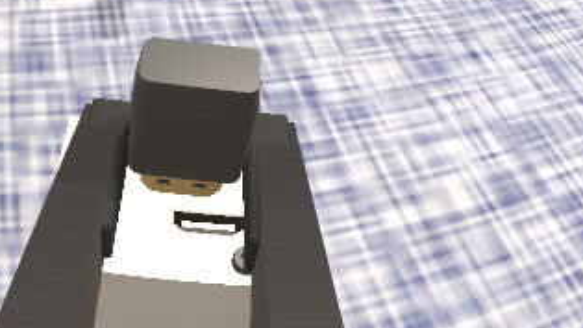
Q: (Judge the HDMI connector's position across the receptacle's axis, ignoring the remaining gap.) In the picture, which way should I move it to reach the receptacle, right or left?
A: right
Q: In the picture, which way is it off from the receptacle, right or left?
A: left
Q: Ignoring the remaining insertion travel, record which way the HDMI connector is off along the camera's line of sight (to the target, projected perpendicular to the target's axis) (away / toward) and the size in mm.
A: Toward, 8.9 mm
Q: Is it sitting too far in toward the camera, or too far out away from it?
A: Too far in toward the camera
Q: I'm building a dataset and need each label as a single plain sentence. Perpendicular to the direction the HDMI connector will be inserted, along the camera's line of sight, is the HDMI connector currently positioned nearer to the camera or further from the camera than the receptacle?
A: It is positioned nearer to the camera.
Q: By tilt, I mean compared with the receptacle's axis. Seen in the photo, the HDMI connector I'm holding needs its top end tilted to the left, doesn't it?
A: Yes
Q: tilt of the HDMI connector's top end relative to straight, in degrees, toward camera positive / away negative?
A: +7°
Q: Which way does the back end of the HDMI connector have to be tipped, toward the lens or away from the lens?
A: Away from the lens
